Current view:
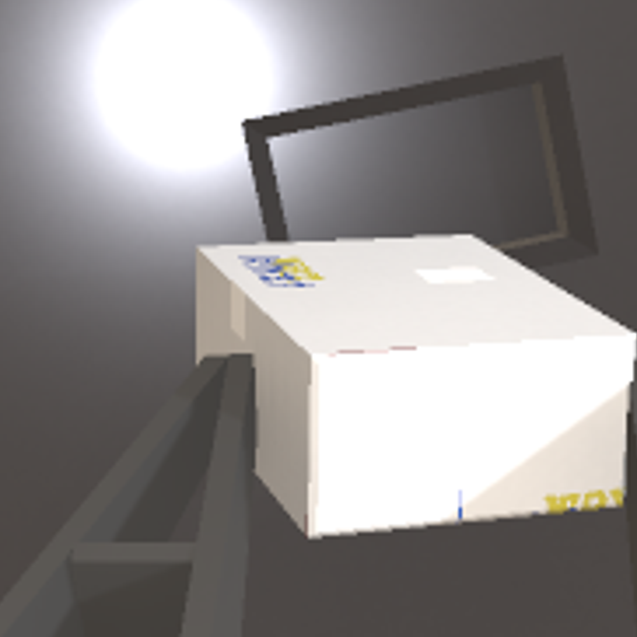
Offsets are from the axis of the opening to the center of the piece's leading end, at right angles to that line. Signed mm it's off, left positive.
8.4 mm
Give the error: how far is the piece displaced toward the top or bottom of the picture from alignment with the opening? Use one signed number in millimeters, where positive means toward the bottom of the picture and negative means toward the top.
+9.4 mm
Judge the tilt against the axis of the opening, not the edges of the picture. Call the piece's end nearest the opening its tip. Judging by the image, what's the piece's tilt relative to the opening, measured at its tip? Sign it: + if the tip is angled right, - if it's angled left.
-13°
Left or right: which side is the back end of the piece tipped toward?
Right
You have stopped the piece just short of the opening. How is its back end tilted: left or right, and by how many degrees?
Right, 13°
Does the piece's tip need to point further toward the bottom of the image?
Yes
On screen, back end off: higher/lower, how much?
Lower, 8°
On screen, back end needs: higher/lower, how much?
Higher, 8°
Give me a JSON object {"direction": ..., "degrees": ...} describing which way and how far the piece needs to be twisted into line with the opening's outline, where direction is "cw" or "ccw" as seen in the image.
{"direction": "ccw", "degrees": 12}
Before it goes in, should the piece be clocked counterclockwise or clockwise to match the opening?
counterclockwise
